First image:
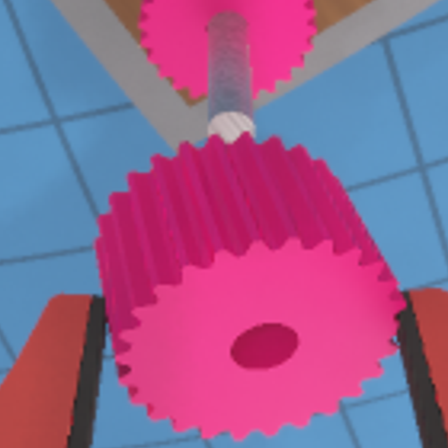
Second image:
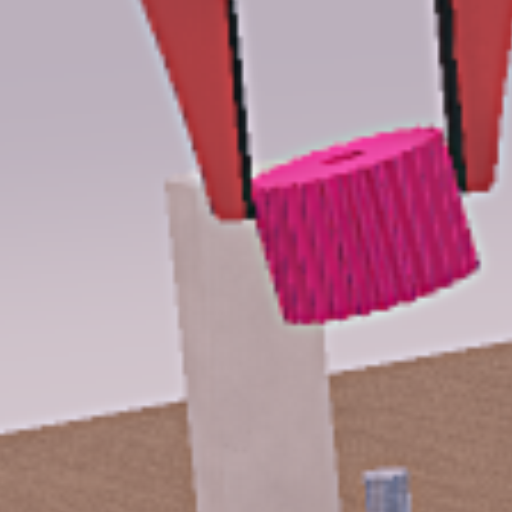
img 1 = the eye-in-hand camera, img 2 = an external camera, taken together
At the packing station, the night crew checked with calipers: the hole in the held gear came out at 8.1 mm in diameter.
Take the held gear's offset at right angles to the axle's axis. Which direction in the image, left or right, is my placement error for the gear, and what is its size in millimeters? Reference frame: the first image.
Left, 1 mm
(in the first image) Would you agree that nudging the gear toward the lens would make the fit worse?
Yes
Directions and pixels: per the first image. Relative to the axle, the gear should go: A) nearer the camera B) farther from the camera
B
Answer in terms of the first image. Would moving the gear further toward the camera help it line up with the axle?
No
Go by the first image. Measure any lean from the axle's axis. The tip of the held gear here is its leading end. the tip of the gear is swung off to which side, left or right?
left
